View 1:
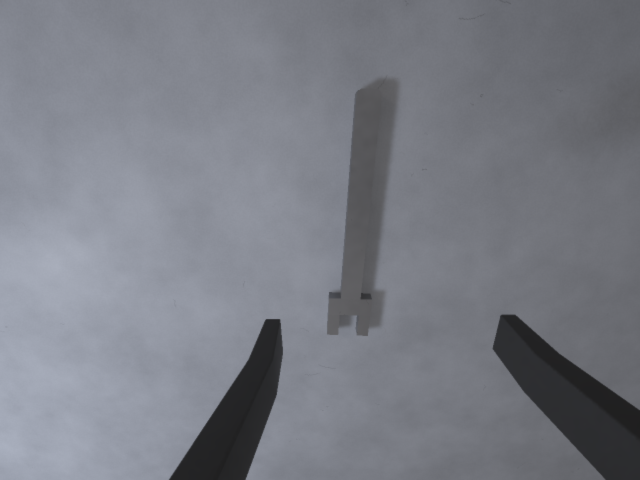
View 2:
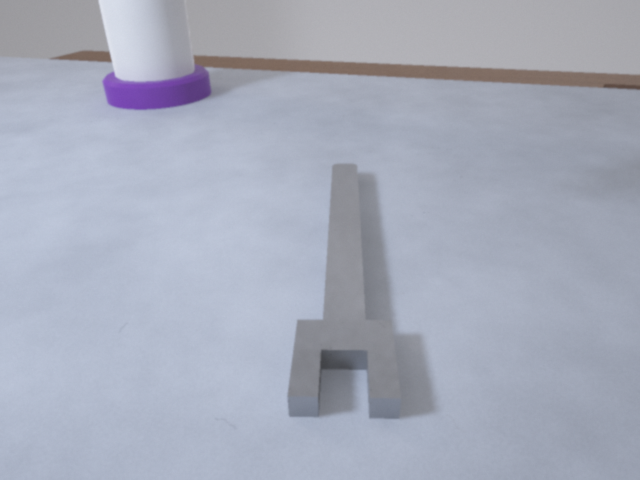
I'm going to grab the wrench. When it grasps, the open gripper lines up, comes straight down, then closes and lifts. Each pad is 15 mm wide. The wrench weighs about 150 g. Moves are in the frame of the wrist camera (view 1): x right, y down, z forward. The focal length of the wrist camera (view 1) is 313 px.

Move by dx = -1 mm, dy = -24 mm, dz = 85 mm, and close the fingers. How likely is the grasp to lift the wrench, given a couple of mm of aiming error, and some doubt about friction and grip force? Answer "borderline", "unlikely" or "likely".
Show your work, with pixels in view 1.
Open fingertips: (296, 255) and (416, 253)
Their height above the table: 17 mm
Way in: clear.
Between the pads: nothing. They close 9 mm short of it.
Answer: unlikely

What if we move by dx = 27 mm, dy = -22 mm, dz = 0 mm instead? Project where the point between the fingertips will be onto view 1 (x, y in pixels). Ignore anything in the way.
(466, 272)

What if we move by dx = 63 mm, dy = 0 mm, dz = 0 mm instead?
(572, 334)

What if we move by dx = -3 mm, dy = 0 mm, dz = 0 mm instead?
(379, 334)

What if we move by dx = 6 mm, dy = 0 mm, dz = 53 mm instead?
(378, 303)

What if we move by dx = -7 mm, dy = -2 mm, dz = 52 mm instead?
(352, 299)

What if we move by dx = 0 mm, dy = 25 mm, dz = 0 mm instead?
(388, 406)

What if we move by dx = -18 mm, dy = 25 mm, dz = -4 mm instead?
(336, 413)

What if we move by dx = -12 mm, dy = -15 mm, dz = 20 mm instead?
(347, 282)
